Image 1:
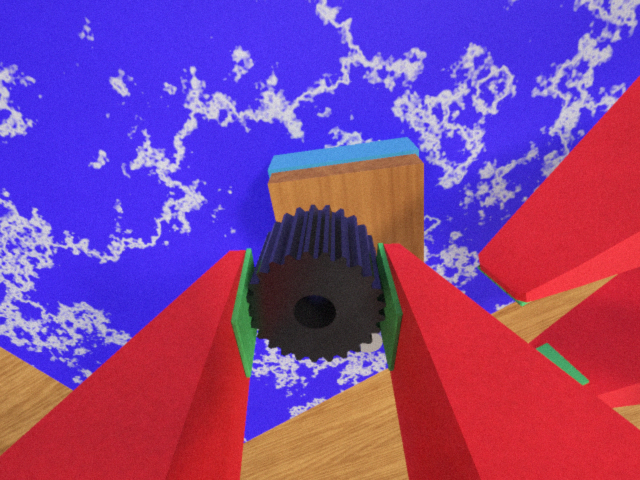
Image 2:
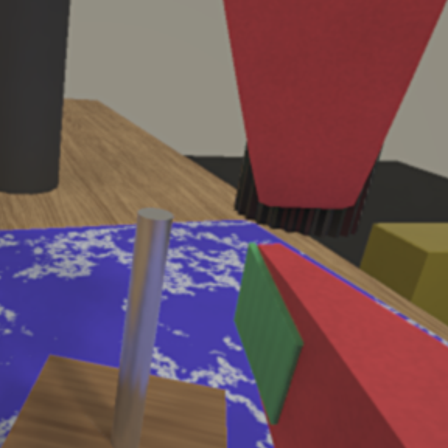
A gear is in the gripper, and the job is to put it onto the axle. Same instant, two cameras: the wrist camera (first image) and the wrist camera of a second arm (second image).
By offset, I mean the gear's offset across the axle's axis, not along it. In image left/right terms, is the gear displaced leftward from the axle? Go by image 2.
No
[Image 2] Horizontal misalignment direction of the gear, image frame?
right
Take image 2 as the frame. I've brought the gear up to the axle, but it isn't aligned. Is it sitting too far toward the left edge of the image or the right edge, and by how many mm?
The right edge, 30.7 mm
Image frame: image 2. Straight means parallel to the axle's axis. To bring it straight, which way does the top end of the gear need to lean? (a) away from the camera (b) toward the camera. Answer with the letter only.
b
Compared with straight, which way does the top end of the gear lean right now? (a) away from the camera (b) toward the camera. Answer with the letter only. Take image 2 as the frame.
a
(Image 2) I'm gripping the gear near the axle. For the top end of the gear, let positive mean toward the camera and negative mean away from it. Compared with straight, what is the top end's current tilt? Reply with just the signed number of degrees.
-2
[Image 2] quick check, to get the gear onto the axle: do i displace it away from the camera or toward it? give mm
toward the camera, 12.4 mm
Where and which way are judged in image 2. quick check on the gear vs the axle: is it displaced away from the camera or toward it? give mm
away from the camera, 12.4 mm
